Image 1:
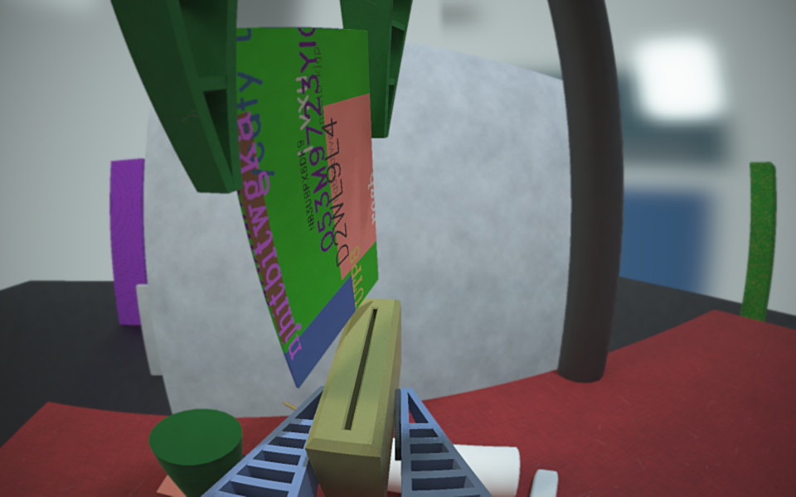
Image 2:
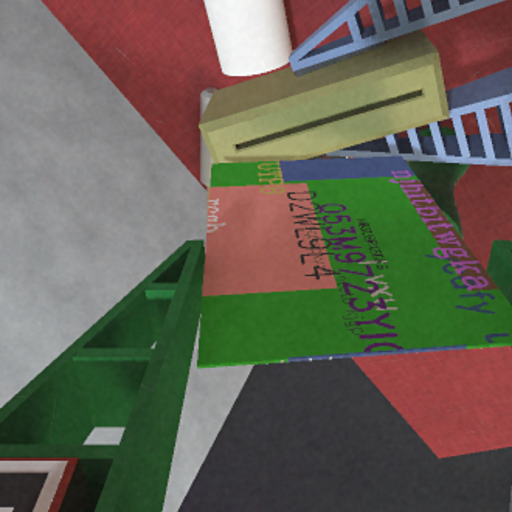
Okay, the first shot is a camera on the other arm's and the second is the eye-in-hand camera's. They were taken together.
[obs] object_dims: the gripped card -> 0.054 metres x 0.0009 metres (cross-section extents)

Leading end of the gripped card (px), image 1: [343, 326]
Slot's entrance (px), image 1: [363, 357]
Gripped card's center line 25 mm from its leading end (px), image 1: [333, 262]
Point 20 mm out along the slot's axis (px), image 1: [358, 304]
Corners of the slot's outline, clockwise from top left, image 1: [372, 308], [377, 308], [350, 427], [344, 426]
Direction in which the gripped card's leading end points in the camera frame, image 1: [0.01, 0.85, 0.53]
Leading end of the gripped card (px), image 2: [307, 160]
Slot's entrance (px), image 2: [326, 121]
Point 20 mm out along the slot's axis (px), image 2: [328, 147]
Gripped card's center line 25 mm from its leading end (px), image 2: [319, 196]
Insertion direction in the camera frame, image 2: [0.01, -0.55, 0.84]
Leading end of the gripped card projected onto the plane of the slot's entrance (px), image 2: [307, 153]
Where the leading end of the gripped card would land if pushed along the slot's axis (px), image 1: [344, 339]
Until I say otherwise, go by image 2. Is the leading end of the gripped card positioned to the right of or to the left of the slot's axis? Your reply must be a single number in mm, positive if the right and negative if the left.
-5.7
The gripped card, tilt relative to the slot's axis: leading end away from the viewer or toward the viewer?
Away
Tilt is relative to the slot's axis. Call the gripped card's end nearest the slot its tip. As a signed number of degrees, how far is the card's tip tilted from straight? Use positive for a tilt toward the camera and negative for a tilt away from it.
-2°
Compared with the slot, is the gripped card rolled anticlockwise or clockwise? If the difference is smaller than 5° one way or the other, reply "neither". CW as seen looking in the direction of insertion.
Clockwise
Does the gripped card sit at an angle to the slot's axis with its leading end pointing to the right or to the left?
Left
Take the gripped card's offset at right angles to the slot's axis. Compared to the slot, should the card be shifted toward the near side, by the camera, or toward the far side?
Toward the near side, 9.2 mm.
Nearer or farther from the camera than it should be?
farther
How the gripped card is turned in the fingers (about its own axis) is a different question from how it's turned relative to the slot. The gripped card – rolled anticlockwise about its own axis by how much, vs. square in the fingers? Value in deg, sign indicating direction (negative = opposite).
0
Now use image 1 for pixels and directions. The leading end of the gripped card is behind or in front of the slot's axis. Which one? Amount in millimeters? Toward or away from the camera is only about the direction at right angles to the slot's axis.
9.5 mm behind
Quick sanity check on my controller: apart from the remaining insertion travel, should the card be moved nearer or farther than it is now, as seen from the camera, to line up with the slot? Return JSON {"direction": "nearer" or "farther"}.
{"direction": "nearer"}
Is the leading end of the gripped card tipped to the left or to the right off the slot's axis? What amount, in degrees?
1° right
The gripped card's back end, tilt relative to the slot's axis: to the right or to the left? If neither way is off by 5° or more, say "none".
none
